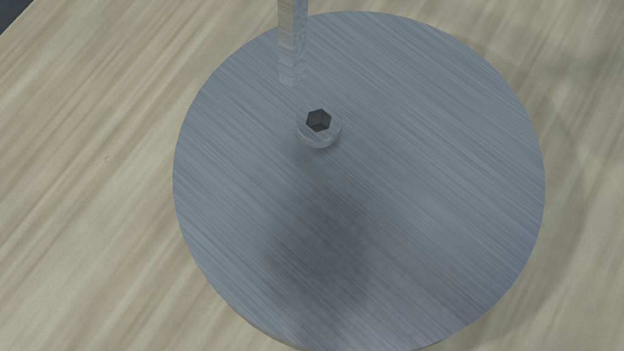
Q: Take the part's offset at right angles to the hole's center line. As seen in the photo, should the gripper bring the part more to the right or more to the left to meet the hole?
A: It should bring it more to the right.

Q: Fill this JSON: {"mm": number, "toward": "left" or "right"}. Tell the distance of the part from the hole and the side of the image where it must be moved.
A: {"mm": 8.9, "toward": "right"}

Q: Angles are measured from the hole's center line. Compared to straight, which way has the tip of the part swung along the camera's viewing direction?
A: Toward the camera

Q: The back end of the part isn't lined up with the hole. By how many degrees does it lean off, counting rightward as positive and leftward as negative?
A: +3°

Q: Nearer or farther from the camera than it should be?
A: farther

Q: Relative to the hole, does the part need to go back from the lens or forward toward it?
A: Forward toward the lens, 5.0 mm.

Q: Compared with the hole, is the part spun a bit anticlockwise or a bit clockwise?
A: anticlockwise

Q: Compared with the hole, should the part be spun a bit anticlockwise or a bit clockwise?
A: clockwise

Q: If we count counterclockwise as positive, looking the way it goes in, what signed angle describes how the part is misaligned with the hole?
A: 15°
